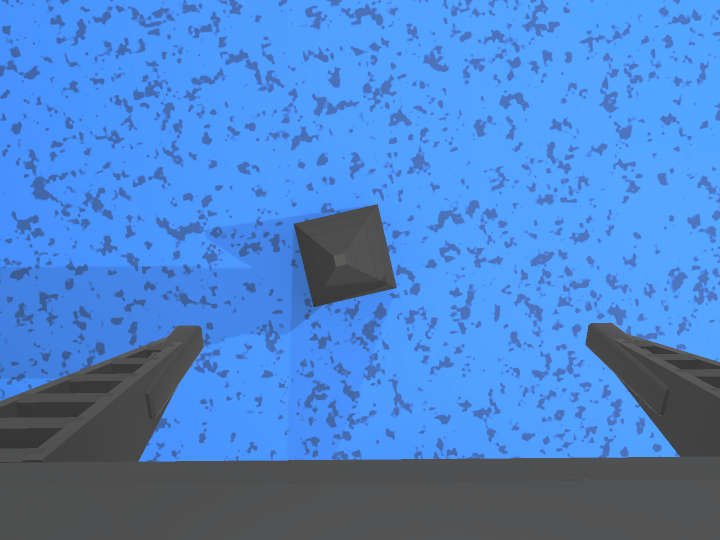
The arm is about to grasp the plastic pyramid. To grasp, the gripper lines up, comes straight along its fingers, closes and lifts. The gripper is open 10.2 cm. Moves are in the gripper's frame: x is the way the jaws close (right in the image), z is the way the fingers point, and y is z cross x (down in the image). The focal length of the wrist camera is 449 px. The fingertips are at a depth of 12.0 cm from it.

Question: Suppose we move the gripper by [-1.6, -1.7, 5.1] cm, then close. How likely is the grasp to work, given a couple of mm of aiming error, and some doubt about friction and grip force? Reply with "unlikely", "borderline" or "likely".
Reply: borderline

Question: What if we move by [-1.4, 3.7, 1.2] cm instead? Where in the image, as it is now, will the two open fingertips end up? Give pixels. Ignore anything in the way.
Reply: [184, 426] and [505, 423]

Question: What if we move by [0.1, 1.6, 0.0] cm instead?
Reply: [213, 389] and [580, 386]
